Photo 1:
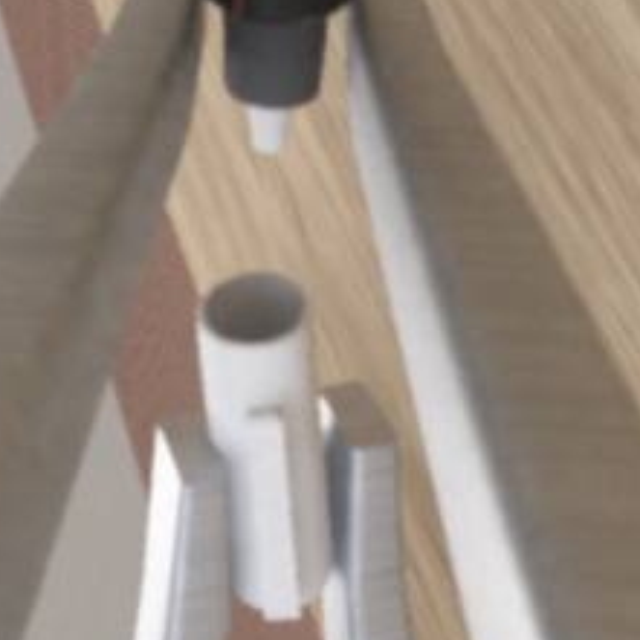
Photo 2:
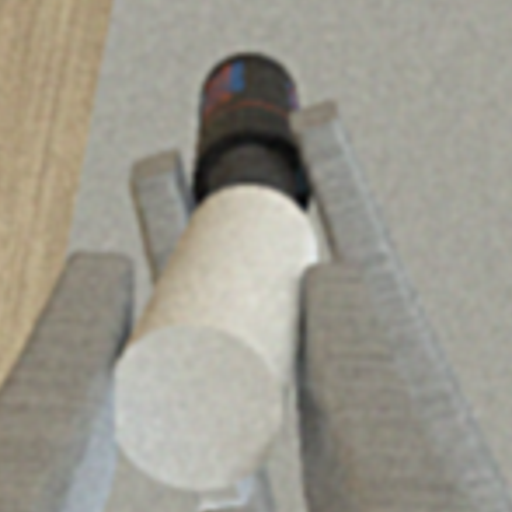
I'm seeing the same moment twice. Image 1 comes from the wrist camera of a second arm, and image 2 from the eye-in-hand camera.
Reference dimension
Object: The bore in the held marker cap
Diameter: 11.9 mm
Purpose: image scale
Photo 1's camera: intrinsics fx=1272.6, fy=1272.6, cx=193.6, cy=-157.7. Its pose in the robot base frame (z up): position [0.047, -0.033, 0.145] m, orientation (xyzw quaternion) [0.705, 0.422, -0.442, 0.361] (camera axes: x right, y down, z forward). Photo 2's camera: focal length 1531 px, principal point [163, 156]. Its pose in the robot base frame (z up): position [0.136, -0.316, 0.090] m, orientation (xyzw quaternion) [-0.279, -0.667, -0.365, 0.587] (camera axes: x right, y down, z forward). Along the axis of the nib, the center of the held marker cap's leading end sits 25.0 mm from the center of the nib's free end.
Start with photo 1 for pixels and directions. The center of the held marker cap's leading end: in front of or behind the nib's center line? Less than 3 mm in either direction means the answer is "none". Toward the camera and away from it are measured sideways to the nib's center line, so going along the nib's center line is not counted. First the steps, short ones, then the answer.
Photo 1: leading end at [254, 307], nib at [269, 144]
Photo 2: leading end at [249, 250], nib at [253, 227]
Let g be the gap along the axis, d the offset away from photo 1's camera, and s the offset to the right in photo 1
s ≈ -0.9 mm
In photo 1 it looks 18.7 mm out along the axis: 0.85 g - 0.53 d = 18.7
In photo 2 it looks 2.3 mm out along the axis: 0.27 g - 0.93 d + 0.26 s = 2.3
Solving: g = 24.8 mm, d = 4.5 mm
Answer: behind

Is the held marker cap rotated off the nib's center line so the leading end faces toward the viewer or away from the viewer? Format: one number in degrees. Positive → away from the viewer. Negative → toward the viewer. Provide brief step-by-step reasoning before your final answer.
Leading end at [254, 307]
30 mm back along its center line: [272, 502]
If it were straight, that would be at [245, 505]
The difference has a component of 3.5 px away from the viewer
At about 6.5 px/mm, that's 3.5 / 6.5 = 0.5 mm
Its rear end leans asin(0.5 / 30) = 1° that way, so its leading end points toward the viewer
Answer: -1

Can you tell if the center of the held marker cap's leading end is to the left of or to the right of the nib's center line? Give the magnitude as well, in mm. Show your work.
Leading end at [254, 307], nib at [269, 144]
Gap along the axis ≈ 25.0 mm
Pushed straight on, it lands at [262, 120]
Its miss has a component of 8.1 px to the left
Scale that way ≈ 9.17 px/mm
Offset = 8.1 / 9.17 = 0.9 mm
Answer: left, 0.9 mm

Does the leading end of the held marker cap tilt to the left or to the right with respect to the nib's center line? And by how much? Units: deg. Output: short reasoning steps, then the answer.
Leading end at [254, 307]
30 mm back along its center line: [272, 502]
If it were straight, that would be at [245, 505]
The difference has a component of 27.6 px to the right
At about 8.01 px/mm, that's 27.6 / 8.01 = 3.4 mm
Its rear end leans asin(3.4 / 30) = 7° that way, so its leading end points to the left
Answer: left, 7 degrees
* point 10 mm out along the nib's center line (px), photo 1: [265, 223]
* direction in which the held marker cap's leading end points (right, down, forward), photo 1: [-0.09, -0.94, -0.33]
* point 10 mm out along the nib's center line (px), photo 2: [253, 251]
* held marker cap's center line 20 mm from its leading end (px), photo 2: [225, 318]
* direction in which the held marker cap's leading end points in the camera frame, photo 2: [0.16, -0.25, 0.96]
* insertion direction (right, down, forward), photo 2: [0.05, -0.23, 0.97]
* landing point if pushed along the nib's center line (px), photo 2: [248, 188]

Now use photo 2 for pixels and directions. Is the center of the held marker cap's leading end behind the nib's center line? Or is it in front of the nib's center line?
in front

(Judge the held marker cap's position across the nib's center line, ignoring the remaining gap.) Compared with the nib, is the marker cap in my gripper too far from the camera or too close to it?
It's too close to the camera.
